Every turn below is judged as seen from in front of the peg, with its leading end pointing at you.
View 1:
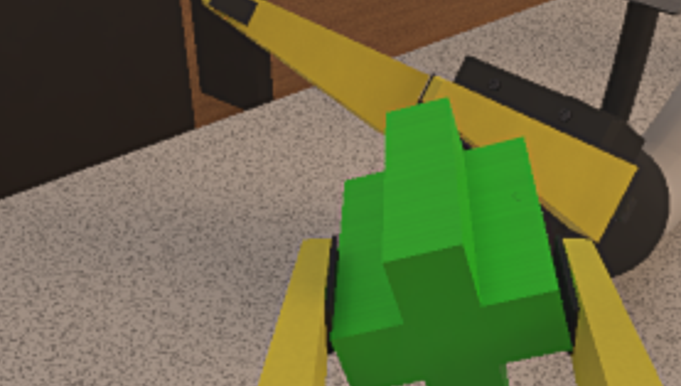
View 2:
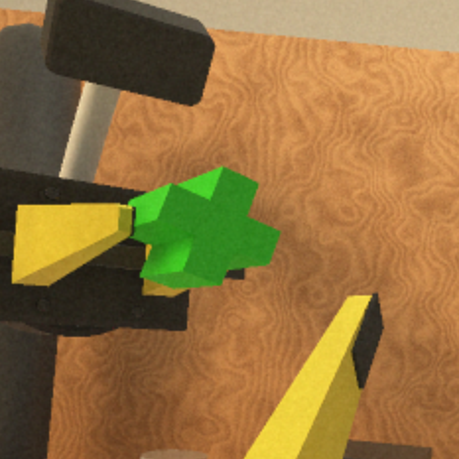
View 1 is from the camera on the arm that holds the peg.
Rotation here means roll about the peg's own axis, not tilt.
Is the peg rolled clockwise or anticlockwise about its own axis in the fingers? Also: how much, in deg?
16° clockwise
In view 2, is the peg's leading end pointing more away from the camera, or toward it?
toward
